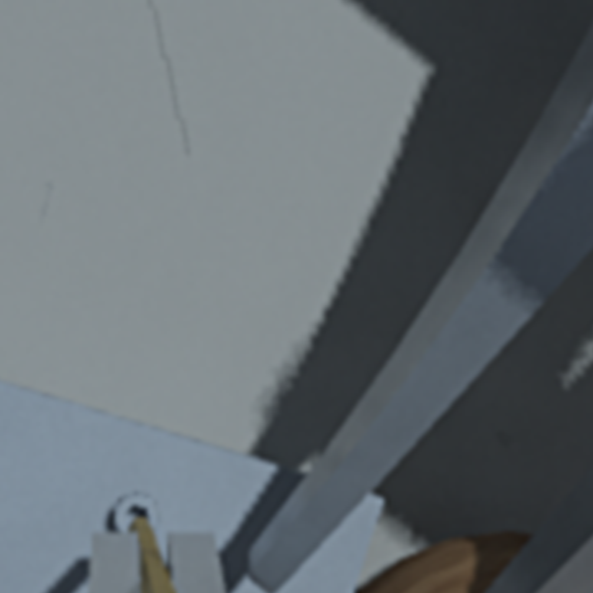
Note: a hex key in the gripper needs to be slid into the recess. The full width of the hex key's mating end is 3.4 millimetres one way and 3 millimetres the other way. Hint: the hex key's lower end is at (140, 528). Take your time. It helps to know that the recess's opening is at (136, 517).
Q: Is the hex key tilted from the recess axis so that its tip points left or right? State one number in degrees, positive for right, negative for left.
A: 0
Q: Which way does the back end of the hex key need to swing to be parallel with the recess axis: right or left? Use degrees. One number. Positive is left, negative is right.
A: 0
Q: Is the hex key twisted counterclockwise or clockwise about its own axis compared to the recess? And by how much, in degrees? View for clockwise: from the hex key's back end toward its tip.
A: Unclear from this view: somewhere between 3 deg clockwise and 31 deg counterclockwise. I'd look again from closer, or from another side.
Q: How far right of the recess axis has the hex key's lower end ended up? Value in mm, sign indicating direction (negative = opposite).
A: 0.0
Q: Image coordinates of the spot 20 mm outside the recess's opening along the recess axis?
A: (140, 531)
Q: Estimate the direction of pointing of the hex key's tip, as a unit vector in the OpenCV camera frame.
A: [0.00, -0.15, 0.99]
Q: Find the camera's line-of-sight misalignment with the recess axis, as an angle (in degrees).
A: 5
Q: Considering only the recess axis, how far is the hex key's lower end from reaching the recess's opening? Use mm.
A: Hard to tell when looking along the axis: roughly 4 to 28 mm. A look from the side would settle it.
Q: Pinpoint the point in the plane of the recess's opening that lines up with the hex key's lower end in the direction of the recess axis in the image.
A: (136, 517)
